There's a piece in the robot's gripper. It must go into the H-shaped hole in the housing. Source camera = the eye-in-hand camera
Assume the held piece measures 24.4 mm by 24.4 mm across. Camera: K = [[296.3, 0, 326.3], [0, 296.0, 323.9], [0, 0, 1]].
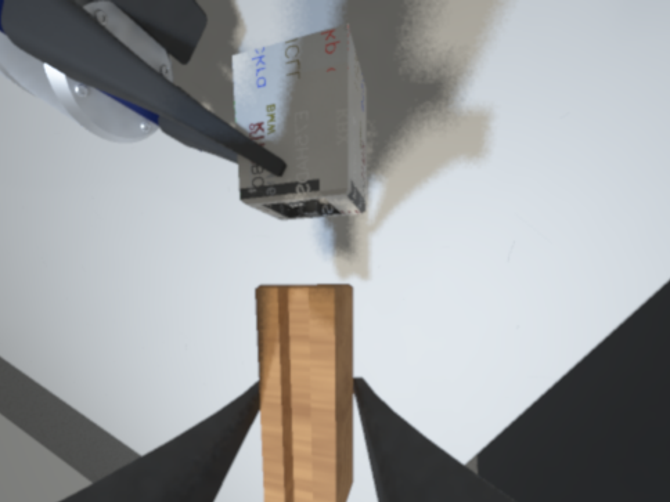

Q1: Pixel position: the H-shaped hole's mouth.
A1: (304, 209)
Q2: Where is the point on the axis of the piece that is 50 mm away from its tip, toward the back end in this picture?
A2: (310, 430)
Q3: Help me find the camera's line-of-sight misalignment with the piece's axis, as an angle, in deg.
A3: 89.9°
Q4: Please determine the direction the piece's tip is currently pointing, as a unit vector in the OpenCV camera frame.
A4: [-0.01, -0.99, -0.13]
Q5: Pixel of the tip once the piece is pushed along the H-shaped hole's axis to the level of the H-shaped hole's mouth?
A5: (305, 176)
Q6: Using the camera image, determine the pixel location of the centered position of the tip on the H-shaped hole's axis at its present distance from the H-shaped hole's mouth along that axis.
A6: (306, 284)
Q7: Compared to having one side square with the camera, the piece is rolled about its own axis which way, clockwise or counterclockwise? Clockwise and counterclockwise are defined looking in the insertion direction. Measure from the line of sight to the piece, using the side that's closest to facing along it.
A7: Counterclockwise
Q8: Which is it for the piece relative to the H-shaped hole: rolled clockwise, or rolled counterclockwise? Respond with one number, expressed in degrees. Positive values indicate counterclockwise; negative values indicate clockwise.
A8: 0.0
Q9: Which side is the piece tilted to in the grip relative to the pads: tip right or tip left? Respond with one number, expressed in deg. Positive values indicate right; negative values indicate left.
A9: 0.1
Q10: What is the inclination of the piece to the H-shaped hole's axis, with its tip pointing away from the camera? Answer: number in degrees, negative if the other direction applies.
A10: 0.0
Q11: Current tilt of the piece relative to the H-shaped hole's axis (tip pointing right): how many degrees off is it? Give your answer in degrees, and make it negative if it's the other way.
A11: 0.1
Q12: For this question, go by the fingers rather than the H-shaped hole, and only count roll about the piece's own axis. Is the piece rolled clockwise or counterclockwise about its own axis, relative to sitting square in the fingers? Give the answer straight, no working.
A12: Counterclockwise
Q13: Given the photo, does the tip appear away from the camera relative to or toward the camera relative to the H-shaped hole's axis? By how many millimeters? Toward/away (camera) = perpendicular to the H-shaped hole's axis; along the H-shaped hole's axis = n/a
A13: Can't tell exactly from this view: probably between 43.0 mm toward and 32.0 mm toward. I'd look again from closer, or from another side.
